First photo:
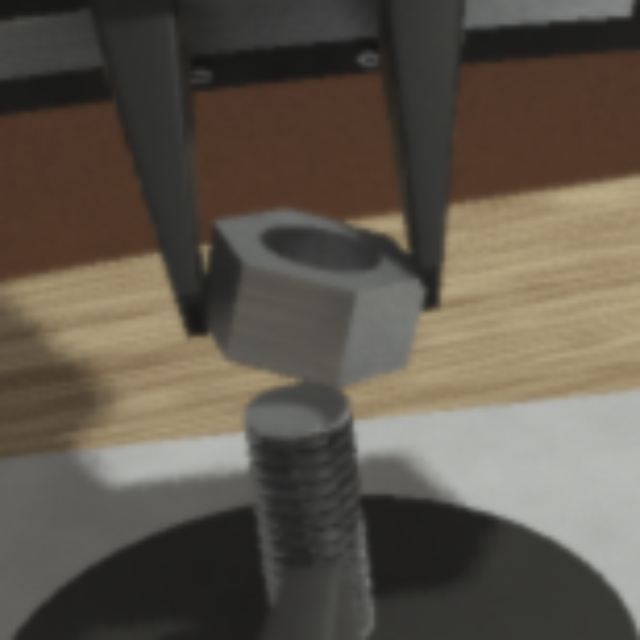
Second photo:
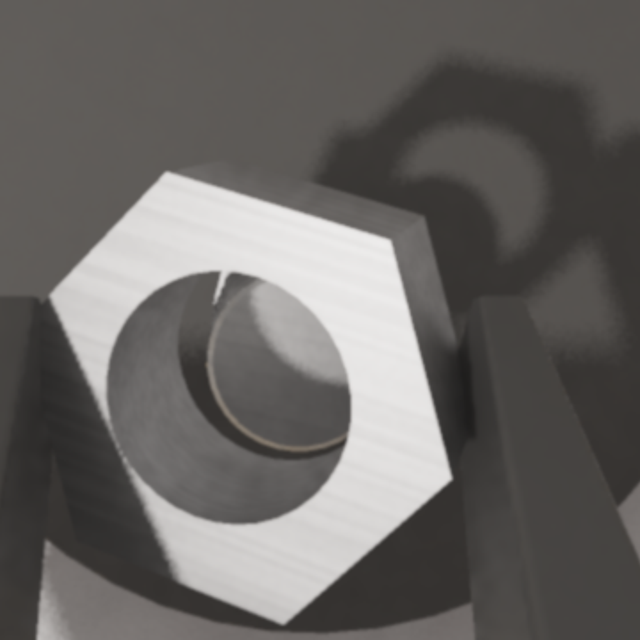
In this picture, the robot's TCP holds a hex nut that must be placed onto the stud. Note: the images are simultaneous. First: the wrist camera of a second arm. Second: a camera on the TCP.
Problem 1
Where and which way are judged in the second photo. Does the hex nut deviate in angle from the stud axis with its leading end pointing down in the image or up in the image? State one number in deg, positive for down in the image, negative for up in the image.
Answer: -1

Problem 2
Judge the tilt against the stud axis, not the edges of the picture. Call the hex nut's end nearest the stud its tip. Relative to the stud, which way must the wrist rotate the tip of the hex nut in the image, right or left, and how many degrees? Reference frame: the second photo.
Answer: Left, 17 degrees

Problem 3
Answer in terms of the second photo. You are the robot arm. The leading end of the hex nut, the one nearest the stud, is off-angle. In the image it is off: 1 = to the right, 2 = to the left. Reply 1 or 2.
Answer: 1

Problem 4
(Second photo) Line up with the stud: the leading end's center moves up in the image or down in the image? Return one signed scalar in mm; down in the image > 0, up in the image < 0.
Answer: +4.0

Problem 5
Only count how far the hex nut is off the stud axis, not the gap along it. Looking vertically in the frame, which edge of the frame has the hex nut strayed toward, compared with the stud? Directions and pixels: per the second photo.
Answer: The top edge
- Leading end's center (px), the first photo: (301, 341)
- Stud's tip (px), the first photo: (296, 406)
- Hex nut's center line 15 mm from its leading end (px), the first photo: (318, 259)
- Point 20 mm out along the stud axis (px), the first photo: (284, 301)
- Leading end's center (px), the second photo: (282, 351)
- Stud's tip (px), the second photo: (299, 361)
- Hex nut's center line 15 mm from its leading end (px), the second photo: (232, 392)
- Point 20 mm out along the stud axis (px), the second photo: (307, 410)
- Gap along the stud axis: 14.1 mm
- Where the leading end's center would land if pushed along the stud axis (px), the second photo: (279, 323)
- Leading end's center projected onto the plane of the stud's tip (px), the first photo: (309, 415)

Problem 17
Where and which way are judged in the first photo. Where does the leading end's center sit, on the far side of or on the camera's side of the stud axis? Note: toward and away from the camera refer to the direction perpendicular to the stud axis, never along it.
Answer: Camera's side

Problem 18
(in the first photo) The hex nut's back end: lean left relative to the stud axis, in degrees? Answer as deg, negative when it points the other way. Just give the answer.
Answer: -17

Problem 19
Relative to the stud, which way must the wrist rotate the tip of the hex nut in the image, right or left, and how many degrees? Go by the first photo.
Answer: Right, 17 degrees
